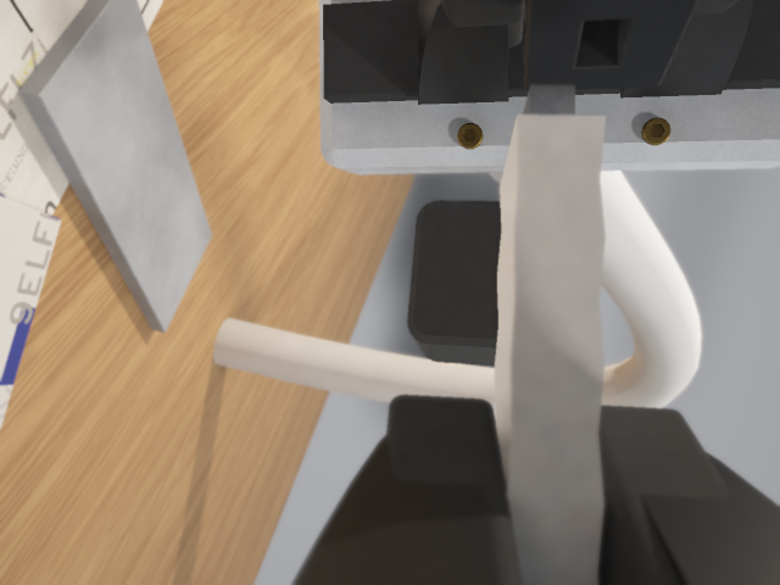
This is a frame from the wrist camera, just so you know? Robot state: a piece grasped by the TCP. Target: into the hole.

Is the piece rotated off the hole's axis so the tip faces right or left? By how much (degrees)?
Right, 1 deg
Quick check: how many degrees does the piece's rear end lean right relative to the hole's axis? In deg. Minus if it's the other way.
-1
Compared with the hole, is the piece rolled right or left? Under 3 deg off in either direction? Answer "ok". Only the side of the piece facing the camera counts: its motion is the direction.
Right
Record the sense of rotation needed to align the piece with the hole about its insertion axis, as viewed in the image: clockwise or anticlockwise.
anticlockwise
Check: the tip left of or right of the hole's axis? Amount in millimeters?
Left, 5.5 mm
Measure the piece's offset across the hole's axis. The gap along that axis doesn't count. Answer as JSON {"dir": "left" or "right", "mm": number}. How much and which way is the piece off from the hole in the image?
{"dir": "left", "mm": 5.5}
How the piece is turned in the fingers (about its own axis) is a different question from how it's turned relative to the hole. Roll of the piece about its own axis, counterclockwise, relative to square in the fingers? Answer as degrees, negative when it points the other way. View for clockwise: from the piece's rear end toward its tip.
3
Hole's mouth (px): (602, 45)
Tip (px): (546, 103)
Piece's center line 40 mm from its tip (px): (537, 510)
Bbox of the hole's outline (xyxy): [574, 19, 633, 68]
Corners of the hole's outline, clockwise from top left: (583, 21), (633, 19), (618, 66), (574, 68)
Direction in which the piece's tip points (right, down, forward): [0.05, -0.99, 0.16]
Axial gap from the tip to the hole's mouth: 6.2 mm
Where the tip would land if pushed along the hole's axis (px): (546, 46)
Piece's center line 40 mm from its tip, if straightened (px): (542, 511)
